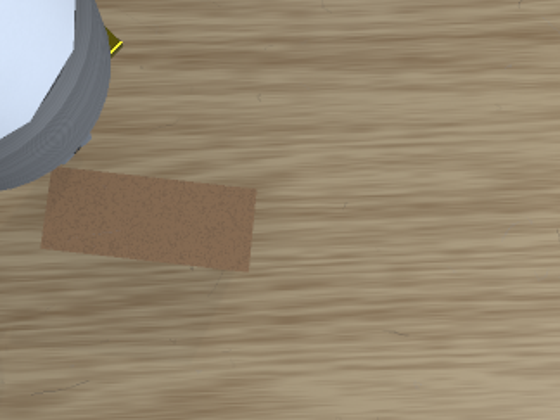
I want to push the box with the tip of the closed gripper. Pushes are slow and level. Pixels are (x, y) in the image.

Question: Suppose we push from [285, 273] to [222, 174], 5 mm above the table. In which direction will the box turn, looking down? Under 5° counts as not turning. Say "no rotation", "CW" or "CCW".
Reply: CCW
